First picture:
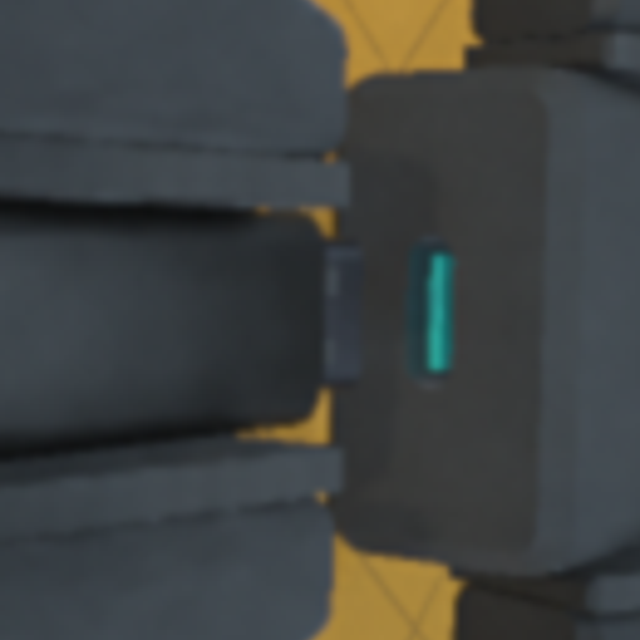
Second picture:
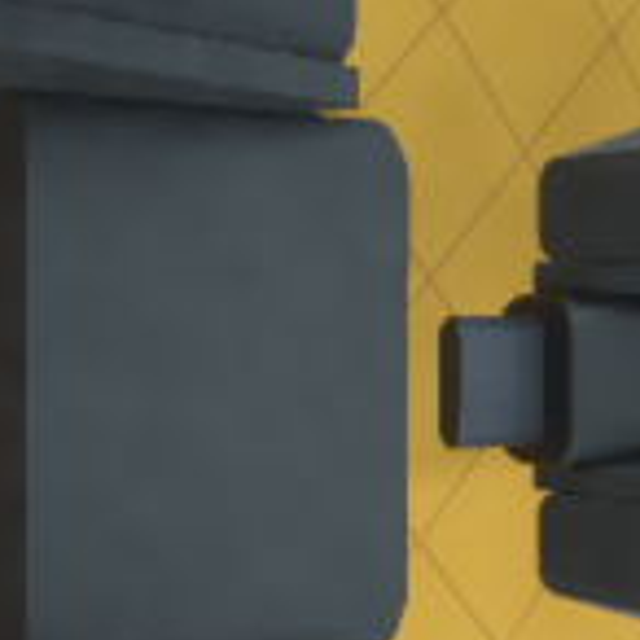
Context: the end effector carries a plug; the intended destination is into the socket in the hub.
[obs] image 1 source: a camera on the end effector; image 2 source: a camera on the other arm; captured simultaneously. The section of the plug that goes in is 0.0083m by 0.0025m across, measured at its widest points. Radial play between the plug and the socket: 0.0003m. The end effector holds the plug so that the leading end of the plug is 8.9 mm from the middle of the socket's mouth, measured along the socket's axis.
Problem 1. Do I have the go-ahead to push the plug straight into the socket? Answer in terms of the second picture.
Yes. It's lined up and straight, so guide it straight in.

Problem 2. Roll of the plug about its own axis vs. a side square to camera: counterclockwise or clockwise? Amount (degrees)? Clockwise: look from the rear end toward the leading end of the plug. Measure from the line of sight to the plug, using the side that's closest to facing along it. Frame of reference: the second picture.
3.3 deg counterclockwise

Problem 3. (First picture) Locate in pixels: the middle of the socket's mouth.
x=429, y=311

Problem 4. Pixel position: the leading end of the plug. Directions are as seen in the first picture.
x=345, y=314

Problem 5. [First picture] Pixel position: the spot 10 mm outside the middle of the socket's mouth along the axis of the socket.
x=335, y=314

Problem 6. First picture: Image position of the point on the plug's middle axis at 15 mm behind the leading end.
x=173, y=320

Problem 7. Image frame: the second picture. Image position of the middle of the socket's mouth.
x=330, y=386

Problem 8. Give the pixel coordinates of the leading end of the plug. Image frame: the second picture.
x=449, y=383

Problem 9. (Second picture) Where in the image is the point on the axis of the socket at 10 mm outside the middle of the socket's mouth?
x=462, y=382

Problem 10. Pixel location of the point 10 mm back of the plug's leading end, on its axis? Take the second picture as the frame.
x=568, y=379

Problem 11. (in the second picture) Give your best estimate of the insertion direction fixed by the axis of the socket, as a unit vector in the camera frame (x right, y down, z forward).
[-0.83, -0.01, -0.56]

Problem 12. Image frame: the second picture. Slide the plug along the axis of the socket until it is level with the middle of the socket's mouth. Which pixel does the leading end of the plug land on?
x=330, y=386

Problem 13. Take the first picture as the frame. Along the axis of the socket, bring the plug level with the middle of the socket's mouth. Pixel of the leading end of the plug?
x=429, y=311
